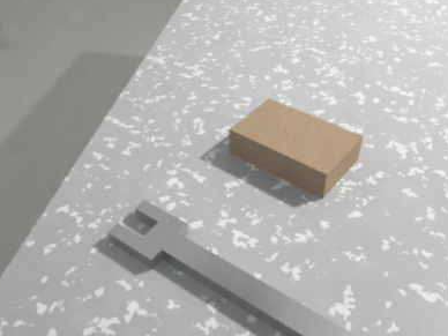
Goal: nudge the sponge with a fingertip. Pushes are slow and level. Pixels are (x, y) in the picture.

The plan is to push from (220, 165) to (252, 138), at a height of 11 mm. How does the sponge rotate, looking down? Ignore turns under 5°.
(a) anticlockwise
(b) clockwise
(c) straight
b
